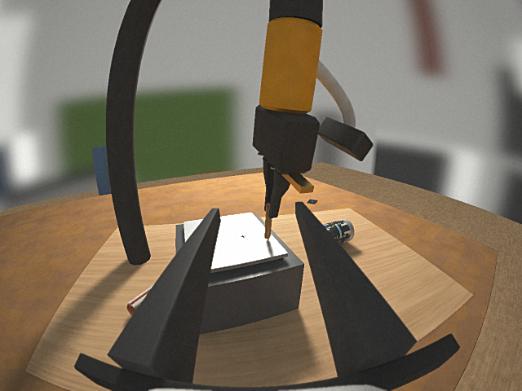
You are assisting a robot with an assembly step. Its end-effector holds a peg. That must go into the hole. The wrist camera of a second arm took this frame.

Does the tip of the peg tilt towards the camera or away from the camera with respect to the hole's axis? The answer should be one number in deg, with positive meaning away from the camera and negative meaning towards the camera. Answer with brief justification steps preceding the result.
If it were straight, the peg would be seen about 61° from end-on
It's seen about 54° from end-on
Its top leans 61 - 54 = 7° towards the camera, so its tip points away from the camera
Final answer: 7

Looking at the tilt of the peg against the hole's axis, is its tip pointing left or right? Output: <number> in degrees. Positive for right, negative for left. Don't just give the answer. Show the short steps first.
Tip at (267, 238)
30 mm back along its center line: (268, 215)
If it were straight, that would be at (267, 214)
The difference has a component of 1.3 px right
At about 0.92 px/mm, that's 1.3 / 0.92 = 1.4 mm
Its top leans asin(1.4 / 30) = 3° that way, so its tip points left
Final answer: -3

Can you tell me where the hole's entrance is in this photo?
(243, 236)

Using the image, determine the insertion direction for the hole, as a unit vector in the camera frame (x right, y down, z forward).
[0.00, 0.95, 0.32]

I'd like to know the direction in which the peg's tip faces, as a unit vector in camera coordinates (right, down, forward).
[-0.05, 0.90, 0.43]

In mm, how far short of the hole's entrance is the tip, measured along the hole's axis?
1.7 mm

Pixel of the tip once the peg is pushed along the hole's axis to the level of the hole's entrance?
(267, 239)
